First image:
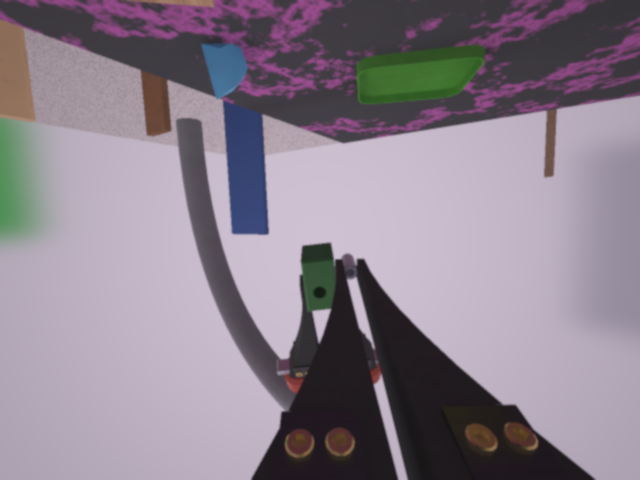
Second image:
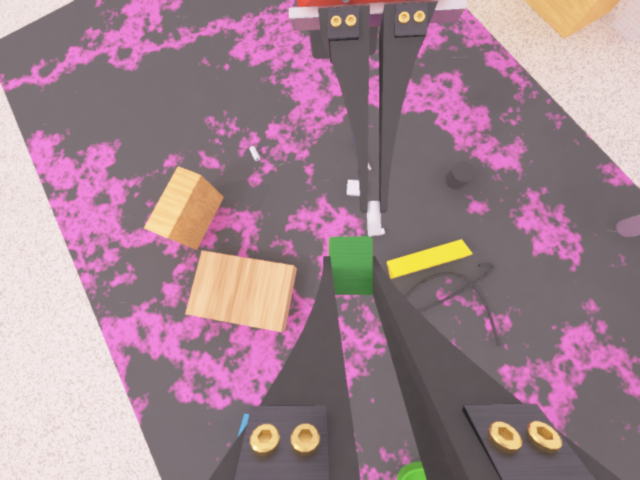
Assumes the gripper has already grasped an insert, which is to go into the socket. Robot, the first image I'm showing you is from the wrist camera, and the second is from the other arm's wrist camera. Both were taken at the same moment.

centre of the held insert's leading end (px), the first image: [347, 259]
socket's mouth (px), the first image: [319, 292]
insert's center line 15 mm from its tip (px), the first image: [349, 269]
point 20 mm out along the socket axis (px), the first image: [320, 310]
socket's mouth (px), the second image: [347, 236]
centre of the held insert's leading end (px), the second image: [374, 235]
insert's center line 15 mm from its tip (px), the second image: [373, 210]
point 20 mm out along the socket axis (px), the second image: [347, 198]
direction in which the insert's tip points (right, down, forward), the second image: [0.03, 1.00, -0.05]
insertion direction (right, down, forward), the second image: [0.00, 1.00, 0.01]
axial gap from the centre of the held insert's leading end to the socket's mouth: 1.0 mm
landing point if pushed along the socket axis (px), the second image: [374, 236]
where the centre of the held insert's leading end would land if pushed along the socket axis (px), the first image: [347, 259]

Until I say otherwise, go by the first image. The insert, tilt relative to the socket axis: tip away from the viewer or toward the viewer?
away

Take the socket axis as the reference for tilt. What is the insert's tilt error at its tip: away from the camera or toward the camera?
The tip is off by 3.1° away from the camera.

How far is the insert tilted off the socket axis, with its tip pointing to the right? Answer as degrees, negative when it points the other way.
+1.8

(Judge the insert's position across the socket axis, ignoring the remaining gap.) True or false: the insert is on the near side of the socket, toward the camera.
True

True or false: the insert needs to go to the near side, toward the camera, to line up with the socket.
False

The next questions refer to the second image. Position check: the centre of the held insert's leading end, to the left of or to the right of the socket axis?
right
